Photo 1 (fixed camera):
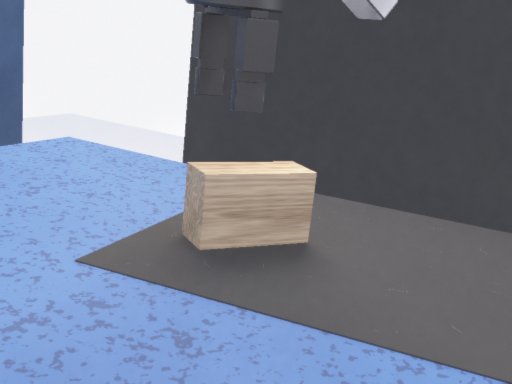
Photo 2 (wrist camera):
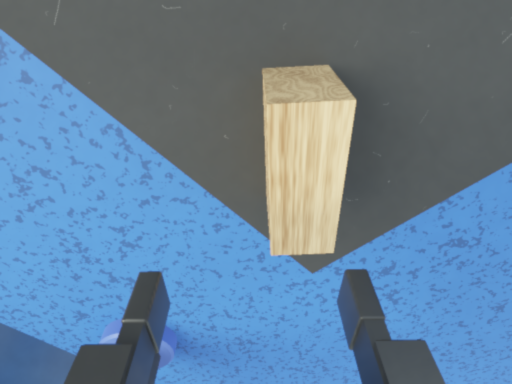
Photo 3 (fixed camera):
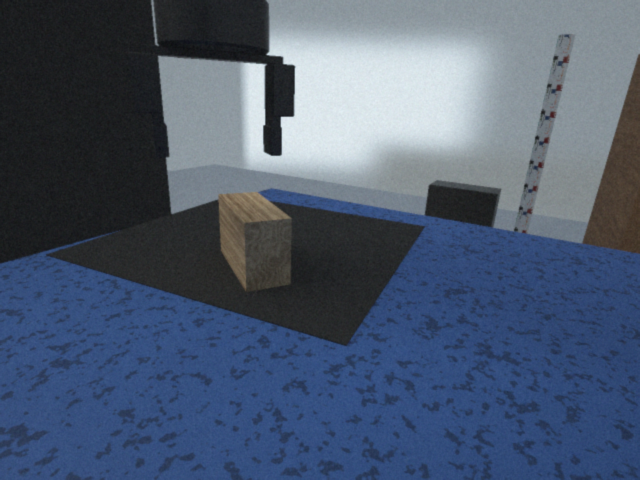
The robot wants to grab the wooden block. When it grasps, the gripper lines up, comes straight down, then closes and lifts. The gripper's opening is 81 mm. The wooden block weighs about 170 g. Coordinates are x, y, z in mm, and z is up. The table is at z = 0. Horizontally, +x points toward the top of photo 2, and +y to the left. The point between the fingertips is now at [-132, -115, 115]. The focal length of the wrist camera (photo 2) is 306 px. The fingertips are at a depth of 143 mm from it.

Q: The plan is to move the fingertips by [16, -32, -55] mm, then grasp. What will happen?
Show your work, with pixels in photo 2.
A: Open fingertips: [238, 190] and [377, 189]
Their height above the table: 60 mm
Way in: clear.
The fingers overlap it by 4 mm from their tips.
Width at the pads: 41 mm
Once gripped, the pads press on it head-on.
Weight: about 170 g
Center of mass: [298, 162], 1 mm horizontally from the middle of where it's gripped
The pads can hold that.
Answer: It's held firmly, and lifts cleanly.

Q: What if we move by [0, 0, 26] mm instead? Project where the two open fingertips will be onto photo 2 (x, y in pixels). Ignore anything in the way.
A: [152, 343] and [355, 340]

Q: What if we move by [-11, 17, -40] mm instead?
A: [156, 243] and [292, 242]
